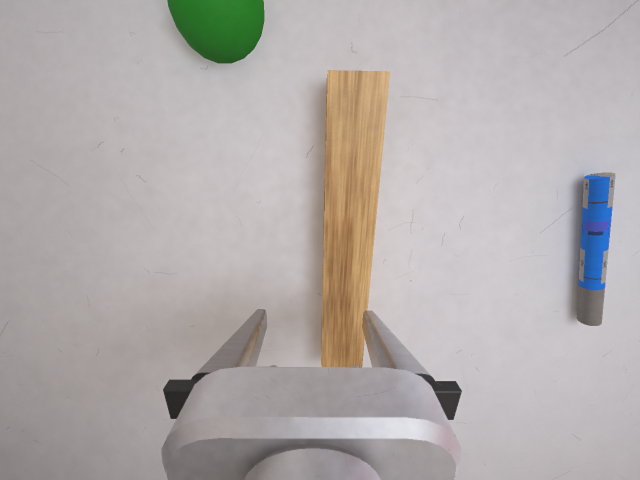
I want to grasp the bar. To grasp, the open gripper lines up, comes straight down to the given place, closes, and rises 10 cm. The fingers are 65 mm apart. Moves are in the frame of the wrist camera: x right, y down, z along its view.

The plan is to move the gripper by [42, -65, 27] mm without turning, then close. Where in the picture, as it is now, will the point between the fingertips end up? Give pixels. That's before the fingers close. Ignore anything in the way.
[369, 226]

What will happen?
A finger hits the bar on the way in.

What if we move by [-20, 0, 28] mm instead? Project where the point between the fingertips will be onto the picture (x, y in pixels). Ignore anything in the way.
[290, 307]

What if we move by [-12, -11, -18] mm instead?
[295, 309]
